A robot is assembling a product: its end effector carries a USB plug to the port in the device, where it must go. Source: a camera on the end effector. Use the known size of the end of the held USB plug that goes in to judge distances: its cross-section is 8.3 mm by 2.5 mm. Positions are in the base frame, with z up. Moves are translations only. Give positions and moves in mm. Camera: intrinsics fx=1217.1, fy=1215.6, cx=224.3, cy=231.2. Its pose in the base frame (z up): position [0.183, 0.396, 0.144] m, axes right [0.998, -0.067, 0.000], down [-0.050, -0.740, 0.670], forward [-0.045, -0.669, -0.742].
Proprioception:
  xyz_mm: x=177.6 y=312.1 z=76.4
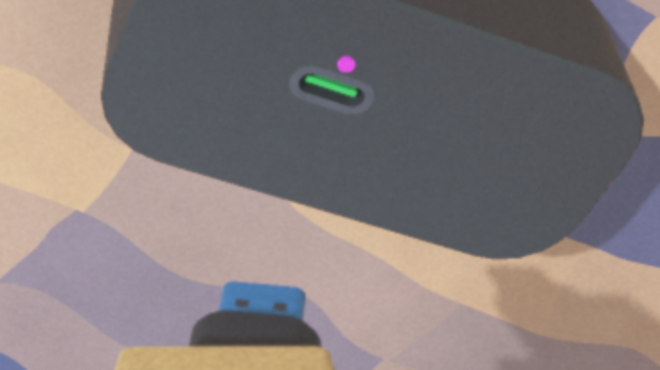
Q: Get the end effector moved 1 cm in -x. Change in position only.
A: x=-10.0 y=0.0 z=0.0
